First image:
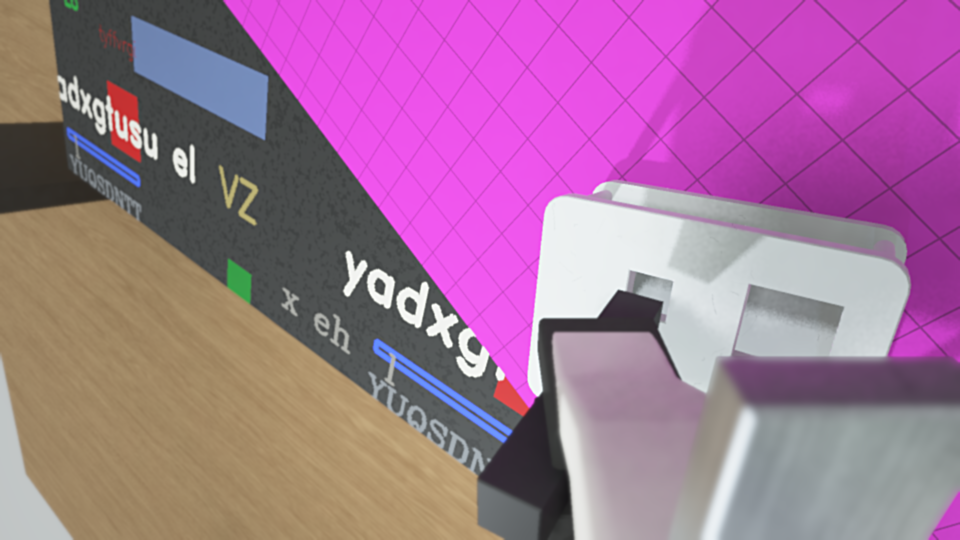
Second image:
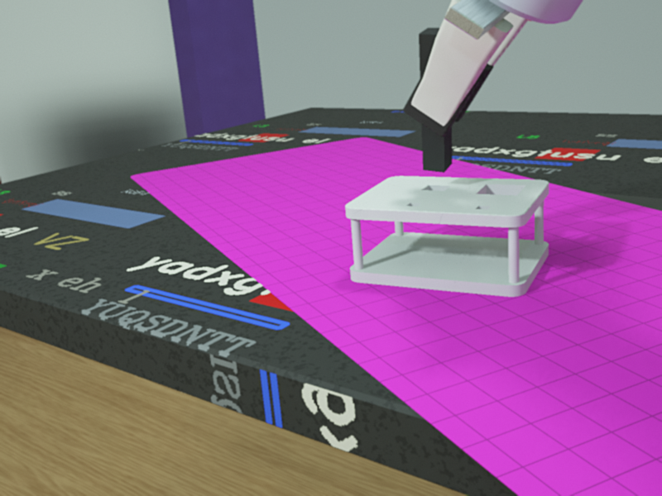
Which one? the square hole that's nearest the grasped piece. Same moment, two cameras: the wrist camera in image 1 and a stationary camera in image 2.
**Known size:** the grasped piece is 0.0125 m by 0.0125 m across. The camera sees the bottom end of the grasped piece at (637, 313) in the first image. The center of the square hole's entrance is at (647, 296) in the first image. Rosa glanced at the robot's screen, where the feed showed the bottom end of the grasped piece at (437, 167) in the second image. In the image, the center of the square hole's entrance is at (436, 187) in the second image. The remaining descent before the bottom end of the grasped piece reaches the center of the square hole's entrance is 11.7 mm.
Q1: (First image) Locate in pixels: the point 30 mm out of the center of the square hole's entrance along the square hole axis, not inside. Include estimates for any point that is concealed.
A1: (606, 329)
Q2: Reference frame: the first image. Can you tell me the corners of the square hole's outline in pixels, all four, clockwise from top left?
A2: (629, 270), (673, 281), (665, 322), (623, 310)
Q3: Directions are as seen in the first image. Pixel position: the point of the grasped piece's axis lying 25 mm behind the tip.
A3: (605, 363)
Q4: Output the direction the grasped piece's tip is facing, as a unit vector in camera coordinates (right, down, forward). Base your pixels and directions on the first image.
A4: [0.51, -0.43, 0.74]
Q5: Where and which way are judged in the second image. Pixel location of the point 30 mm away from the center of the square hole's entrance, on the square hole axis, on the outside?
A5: (434, 133)
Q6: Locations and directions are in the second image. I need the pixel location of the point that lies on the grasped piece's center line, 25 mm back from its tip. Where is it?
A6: (436, 124)
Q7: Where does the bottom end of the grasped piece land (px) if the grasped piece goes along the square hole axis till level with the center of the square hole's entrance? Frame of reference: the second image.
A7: (438, 188)
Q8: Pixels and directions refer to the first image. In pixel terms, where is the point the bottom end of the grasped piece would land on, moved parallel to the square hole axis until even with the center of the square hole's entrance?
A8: (651, 301)
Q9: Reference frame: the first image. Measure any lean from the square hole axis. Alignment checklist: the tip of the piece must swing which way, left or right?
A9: right
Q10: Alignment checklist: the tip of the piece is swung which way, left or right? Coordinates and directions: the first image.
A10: left
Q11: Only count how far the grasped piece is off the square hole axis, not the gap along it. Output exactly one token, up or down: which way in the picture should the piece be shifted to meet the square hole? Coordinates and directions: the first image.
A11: up
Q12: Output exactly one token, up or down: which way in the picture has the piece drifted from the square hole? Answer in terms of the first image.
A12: down
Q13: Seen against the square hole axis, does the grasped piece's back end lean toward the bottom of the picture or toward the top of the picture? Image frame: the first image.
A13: Down
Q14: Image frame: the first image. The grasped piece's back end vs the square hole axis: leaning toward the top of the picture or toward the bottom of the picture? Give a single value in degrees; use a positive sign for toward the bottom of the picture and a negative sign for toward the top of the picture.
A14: +10
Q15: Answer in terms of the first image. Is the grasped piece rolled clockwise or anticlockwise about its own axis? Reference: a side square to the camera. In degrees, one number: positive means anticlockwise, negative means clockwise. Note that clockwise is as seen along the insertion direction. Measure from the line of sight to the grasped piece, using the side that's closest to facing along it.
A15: +19
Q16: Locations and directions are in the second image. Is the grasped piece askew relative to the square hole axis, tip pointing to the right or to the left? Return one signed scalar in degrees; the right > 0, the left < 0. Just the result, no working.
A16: -1
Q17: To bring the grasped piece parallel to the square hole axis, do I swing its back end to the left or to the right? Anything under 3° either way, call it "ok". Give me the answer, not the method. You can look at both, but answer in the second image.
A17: ok
